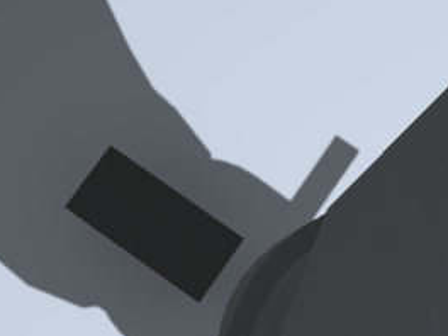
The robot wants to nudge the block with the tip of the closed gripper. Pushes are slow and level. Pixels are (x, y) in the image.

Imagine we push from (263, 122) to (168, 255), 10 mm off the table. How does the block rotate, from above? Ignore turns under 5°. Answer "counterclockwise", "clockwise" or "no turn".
clockwise
